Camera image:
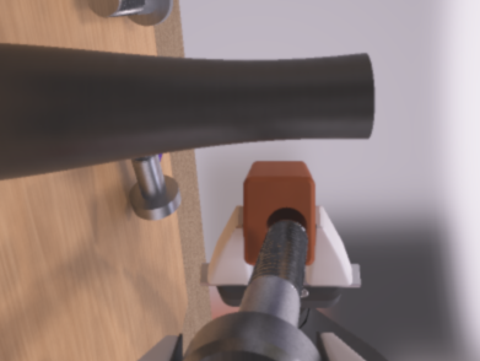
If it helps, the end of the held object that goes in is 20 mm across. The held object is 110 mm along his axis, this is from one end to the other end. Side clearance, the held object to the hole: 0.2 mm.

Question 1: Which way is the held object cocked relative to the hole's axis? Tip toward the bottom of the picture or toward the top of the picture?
Up

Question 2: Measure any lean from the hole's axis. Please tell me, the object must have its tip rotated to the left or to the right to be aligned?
To the left.

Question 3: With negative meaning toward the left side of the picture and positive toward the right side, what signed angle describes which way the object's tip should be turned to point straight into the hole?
-6°

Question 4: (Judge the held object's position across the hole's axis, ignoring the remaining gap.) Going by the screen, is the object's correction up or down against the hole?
The correction is up on the screen.

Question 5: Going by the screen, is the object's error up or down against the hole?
The error is down on the screen.

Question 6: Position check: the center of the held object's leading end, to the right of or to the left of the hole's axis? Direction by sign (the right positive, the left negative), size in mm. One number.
0

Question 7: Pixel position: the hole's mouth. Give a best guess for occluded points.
(286, 228)

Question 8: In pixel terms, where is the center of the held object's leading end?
(286, 239)

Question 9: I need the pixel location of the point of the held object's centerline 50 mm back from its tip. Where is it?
(274, 292)

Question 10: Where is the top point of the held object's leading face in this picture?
(286, 220)

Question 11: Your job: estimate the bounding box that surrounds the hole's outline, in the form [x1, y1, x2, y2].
[265, 207, 307, 248]

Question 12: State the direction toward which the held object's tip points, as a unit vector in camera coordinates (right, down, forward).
[0.15, -0.18, 0.97]

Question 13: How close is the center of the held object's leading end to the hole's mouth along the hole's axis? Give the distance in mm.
Can't tell exactly when looking along the axis: probably 7 to 31 mm. A look from the side would help.

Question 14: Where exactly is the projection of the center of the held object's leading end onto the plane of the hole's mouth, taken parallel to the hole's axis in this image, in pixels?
(286, 233)

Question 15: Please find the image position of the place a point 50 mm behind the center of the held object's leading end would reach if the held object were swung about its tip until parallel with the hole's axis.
(289, 278)
